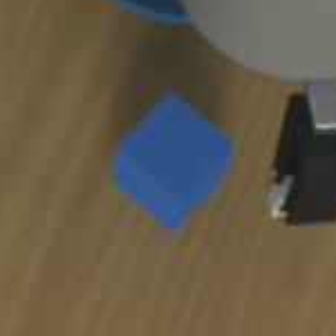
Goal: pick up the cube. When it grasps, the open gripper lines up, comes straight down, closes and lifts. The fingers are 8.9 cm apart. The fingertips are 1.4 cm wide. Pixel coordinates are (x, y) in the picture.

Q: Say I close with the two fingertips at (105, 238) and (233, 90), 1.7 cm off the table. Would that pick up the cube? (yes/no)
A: yes
